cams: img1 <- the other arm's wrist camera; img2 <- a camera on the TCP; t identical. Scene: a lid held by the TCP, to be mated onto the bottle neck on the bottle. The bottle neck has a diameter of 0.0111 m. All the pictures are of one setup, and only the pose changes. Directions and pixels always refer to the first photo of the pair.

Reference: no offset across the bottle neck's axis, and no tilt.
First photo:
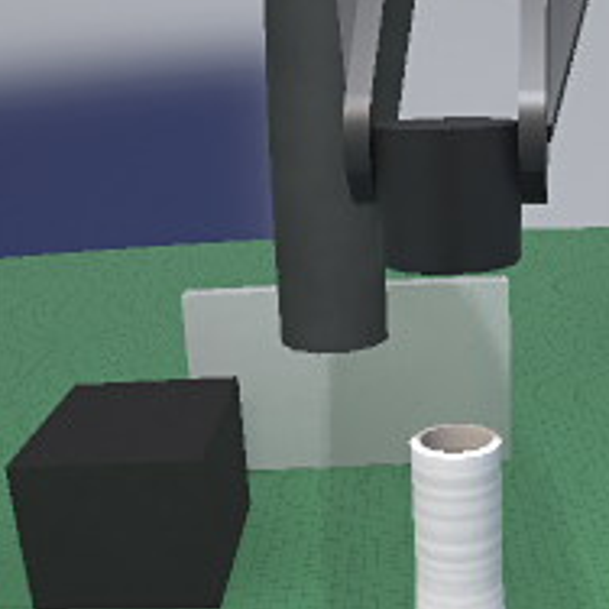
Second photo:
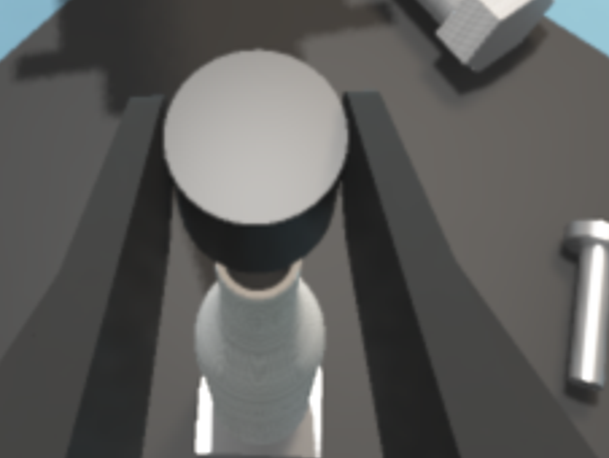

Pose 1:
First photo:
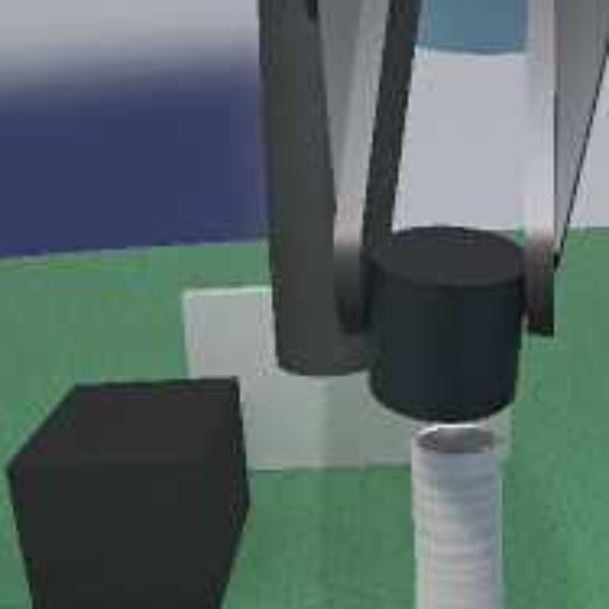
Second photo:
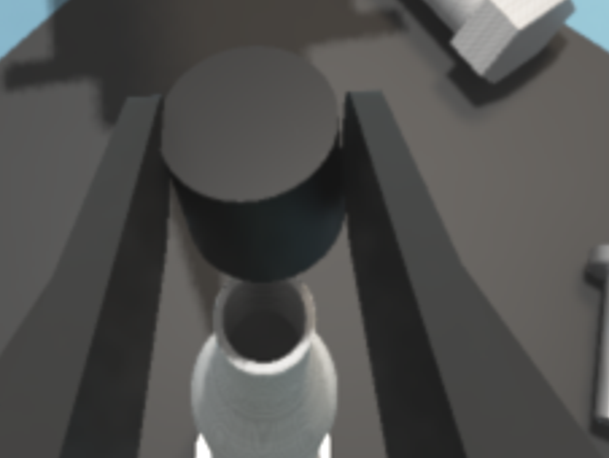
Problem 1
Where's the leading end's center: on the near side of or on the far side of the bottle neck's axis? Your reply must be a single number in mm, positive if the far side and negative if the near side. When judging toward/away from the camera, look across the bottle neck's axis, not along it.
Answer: -9
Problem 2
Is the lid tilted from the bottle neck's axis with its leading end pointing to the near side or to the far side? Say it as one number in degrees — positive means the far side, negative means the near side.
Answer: +11
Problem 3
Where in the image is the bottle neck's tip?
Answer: (455, 439)
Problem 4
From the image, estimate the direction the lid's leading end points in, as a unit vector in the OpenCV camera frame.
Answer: [-0.06, 0.85, 0.52]
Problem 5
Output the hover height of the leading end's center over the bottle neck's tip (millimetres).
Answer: 10

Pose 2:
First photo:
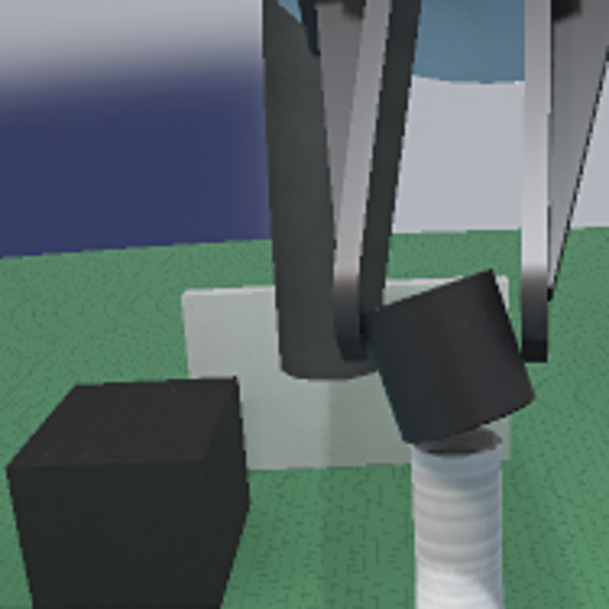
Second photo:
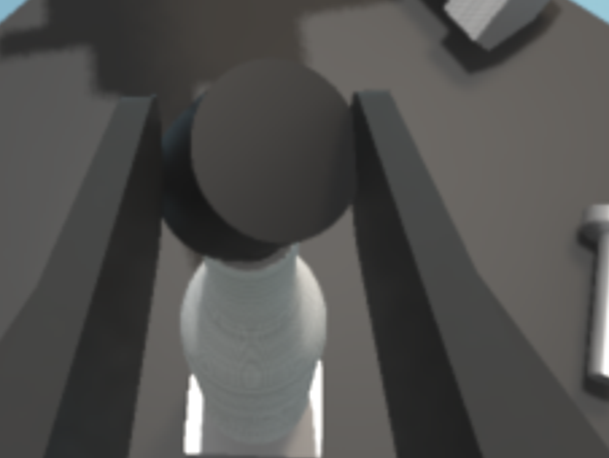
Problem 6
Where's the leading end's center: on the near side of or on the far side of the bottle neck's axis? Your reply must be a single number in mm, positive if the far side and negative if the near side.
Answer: -3
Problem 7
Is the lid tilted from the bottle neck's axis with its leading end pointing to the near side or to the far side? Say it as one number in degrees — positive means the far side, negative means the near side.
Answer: -12
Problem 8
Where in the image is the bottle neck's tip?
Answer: (455, 439)
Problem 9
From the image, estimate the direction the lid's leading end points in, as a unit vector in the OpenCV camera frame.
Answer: [0.33, 0.94, 0.14]
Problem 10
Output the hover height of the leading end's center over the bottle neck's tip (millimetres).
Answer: 4

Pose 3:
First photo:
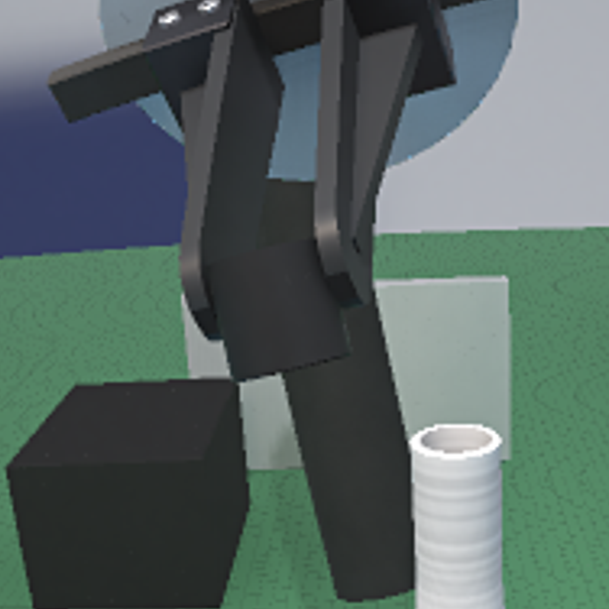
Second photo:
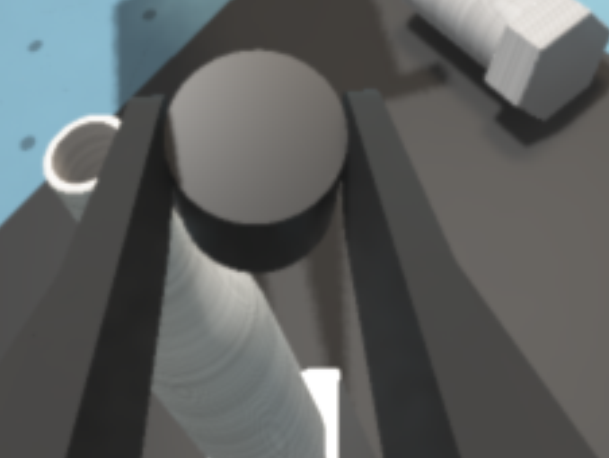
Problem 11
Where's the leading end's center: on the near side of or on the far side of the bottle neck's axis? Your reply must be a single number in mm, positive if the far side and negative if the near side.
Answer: +16
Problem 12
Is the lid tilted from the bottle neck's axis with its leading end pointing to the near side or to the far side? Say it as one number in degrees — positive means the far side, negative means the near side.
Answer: -15
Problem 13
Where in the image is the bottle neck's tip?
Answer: (455, 439)
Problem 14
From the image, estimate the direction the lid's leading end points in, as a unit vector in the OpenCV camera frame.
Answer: [0.23, 0.97, 0.11]
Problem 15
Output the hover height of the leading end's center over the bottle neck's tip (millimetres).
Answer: 5

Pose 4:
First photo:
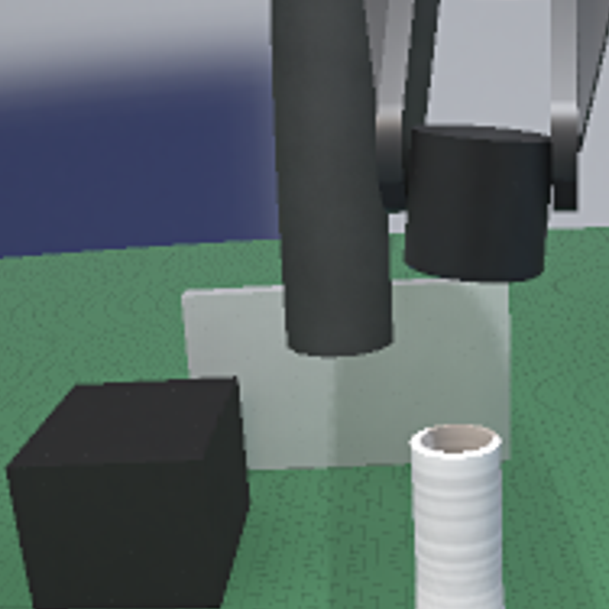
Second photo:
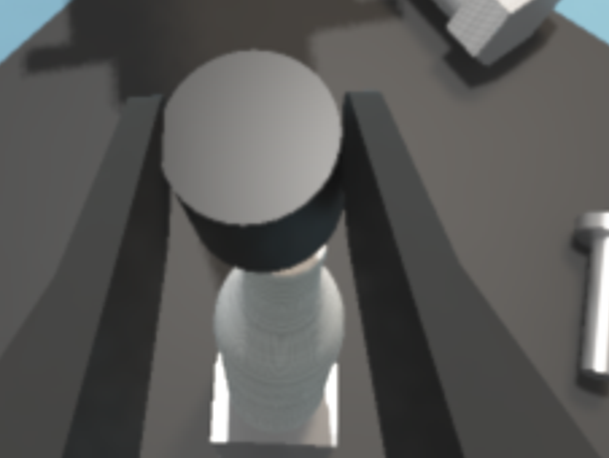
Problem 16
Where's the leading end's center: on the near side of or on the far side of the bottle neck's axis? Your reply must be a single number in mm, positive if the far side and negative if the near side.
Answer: +2
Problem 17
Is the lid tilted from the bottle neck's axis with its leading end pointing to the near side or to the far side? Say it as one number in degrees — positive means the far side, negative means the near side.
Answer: 0
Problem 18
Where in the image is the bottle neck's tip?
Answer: (455, 439)
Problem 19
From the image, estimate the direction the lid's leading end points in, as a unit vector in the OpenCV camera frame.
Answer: [-0.07, 0.93, 0.36]
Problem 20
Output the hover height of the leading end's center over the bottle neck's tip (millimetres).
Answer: 21
